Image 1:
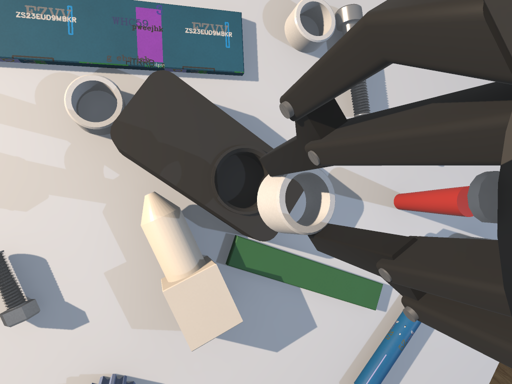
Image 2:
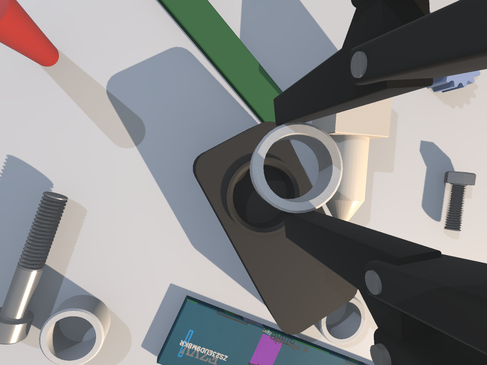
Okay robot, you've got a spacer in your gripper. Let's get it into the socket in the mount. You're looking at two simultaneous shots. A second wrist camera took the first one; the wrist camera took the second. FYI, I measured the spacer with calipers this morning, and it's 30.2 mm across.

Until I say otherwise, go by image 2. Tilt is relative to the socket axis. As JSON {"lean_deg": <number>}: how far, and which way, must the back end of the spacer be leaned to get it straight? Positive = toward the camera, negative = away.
{"lean_deg": -10.2}
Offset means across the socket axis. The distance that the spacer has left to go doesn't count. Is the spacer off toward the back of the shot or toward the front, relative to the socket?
Toward the front
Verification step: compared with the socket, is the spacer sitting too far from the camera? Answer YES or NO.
NO
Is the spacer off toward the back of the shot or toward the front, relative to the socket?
Toward the front
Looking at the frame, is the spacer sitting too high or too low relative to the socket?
Too high
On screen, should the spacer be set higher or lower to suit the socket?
lower
